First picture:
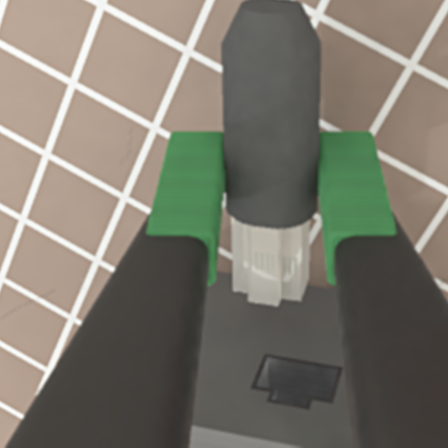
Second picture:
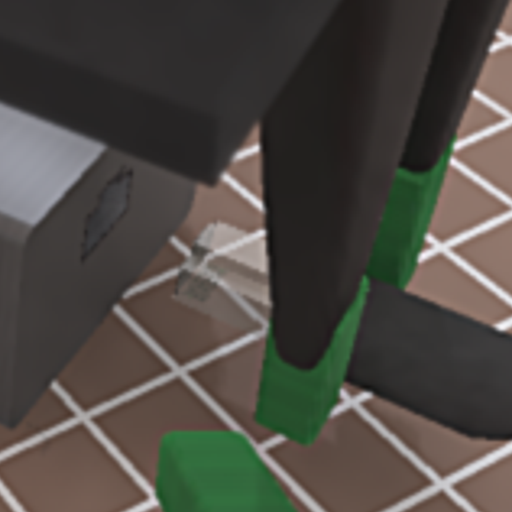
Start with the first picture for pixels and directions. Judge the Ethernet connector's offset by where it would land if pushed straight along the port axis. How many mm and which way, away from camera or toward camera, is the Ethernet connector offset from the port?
9.3 mm away from the camera.
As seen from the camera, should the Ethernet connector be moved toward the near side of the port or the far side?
near
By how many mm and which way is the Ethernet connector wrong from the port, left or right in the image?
4.2 mm left
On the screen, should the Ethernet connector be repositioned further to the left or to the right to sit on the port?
It should be repositioned further to the right.
